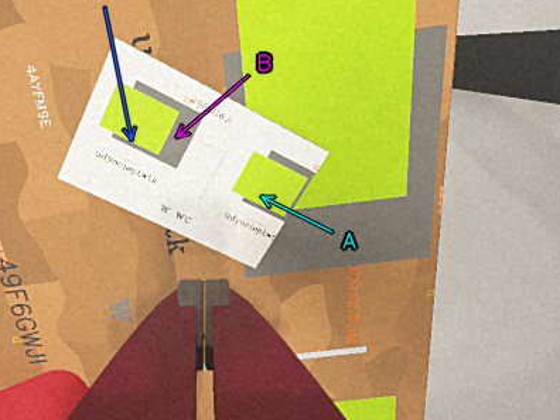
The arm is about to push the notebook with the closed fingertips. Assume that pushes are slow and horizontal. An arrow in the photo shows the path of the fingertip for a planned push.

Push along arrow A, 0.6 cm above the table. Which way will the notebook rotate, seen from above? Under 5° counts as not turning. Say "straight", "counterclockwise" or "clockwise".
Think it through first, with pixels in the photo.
The push goes from (332, 232) to (261, 196).
In the photo, it goes mostly left.
The center of mass is at (192, 162).
The push's line passes through the center of mass.
Pushing left, through the center of mass, slides it with almost no turn.
Answer: straight
